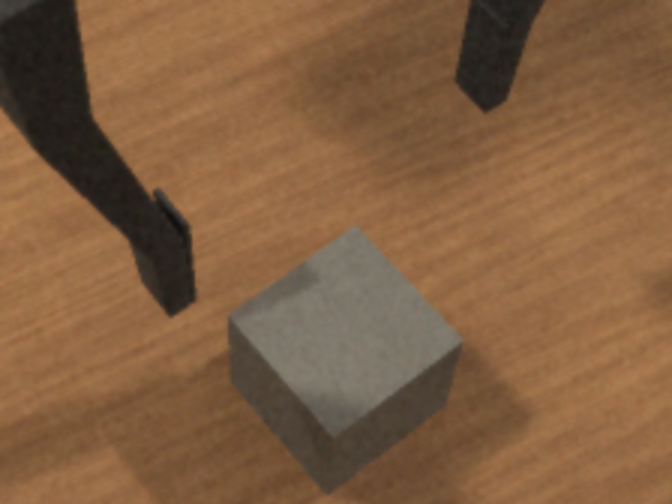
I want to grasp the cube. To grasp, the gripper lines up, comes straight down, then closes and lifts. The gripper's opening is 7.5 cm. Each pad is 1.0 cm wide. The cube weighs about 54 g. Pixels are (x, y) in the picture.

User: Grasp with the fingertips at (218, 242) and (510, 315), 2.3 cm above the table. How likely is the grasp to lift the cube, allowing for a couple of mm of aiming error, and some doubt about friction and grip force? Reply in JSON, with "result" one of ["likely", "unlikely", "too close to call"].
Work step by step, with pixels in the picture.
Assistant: Way in: clear.
The fingers overlap it by 1.6 cm from their tips.
They meet a corner or a slope.
That's too steep for friction to hold.
Answer: {"result": "unlikely"}
